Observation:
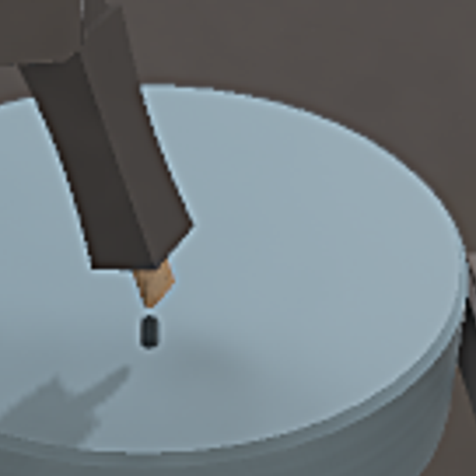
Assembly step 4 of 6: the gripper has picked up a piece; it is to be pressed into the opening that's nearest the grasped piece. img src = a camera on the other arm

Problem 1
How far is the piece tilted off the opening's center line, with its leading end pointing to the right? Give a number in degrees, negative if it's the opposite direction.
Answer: 17
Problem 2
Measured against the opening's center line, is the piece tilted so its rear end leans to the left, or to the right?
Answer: left
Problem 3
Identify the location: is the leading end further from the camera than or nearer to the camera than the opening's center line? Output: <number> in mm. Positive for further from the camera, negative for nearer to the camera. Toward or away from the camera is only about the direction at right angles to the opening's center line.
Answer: -0.7
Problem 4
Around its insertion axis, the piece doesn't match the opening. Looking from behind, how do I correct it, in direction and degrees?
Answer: Counter-clockwise by 29°
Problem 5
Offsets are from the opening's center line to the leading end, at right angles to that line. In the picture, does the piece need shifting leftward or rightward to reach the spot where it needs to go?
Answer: It needs shifting leftward.
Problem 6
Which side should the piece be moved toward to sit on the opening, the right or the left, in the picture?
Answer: left
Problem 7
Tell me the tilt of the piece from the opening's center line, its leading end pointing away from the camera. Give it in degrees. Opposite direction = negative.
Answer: -6
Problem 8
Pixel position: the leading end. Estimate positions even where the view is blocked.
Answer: [160, 294]
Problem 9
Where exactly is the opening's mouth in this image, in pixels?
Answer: [149, 332]
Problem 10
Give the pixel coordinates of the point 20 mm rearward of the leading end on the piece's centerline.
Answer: [94, 108]
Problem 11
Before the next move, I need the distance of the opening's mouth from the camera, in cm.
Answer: 14.7 cm
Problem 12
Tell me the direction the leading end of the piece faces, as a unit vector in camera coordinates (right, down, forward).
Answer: [0.30, 0.84, 0.46]
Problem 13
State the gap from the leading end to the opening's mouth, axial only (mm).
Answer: 5.2 mm
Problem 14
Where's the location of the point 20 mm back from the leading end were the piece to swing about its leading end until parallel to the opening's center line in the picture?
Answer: [161, 109]
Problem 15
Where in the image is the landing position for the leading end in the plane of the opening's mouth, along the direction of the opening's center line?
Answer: [159, 336]
